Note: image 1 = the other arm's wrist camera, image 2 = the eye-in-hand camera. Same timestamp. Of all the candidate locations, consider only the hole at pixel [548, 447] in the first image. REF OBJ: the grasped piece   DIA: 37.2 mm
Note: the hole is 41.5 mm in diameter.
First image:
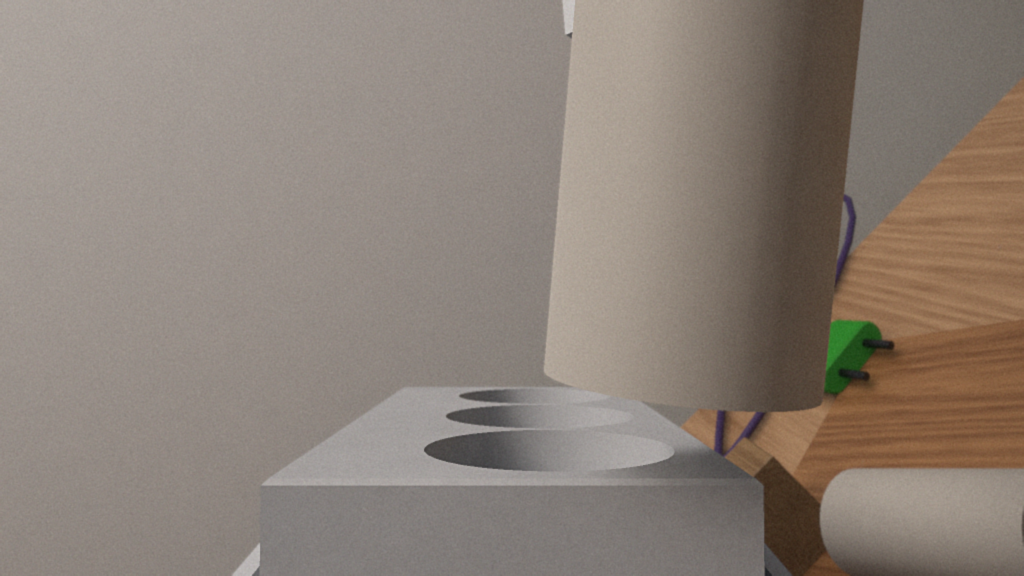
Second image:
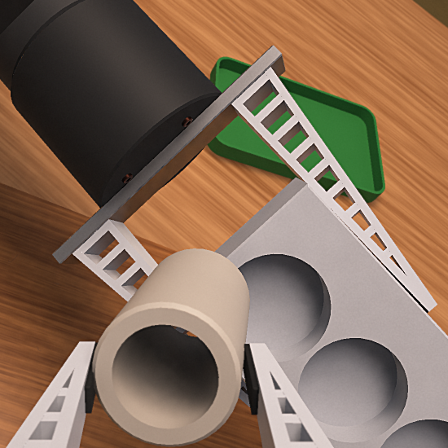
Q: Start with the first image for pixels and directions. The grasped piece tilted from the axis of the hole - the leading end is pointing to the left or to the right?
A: left
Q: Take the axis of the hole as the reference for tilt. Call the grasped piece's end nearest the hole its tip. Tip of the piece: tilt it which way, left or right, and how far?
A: 5.2° to the right
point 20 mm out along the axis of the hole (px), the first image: [548, 327]
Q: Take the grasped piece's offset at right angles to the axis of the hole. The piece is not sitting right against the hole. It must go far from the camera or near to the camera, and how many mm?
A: Far from the camera, by 22.7 mm.
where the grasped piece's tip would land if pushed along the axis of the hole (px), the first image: [679, 477]
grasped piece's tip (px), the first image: [678, 382]
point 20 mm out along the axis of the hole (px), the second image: [282, 325]
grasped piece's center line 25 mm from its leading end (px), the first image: [695, 200]
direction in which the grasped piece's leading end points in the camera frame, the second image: [0.13, -0.13, 0.98]
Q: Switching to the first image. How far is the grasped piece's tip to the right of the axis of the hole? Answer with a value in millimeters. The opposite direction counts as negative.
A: 19.5
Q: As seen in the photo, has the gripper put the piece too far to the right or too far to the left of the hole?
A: It has put it too far to the right.
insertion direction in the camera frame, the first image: [0.00, 1.00, -0.03]
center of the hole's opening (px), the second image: [275, 308]
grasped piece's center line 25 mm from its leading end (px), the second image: [188, 321]
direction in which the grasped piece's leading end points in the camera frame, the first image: [-0.08, 1.00, 0.05]
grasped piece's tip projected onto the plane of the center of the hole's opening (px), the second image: [196, 291]
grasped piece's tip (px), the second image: [196, 300]
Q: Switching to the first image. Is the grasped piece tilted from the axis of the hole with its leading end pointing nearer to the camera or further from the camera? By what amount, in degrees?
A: 4.3° further
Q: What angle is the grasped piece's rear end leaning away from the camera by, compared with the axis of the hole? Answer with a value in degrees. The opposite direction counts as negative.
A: -4.3
